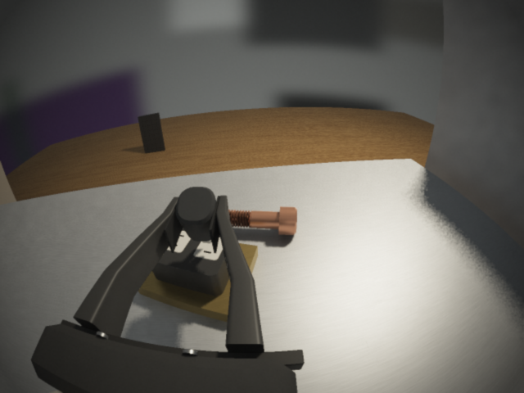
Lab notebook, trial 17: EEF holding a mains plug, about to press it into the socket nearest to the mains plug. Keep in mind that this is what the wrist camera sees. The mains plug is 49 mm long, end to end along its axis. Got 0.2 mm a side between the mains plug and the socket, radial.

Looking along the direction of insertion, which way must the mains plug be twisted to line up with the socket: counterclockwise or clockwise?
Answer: clockwise
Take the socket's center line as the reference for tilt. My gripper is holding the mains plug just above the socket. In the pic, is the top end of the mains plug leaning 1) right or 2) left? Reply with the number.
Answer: 2
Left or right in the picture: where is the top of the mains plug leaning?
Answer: Left
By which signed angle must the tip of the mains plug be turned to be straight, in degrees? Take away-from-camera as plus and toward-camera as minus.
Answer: -26.4°
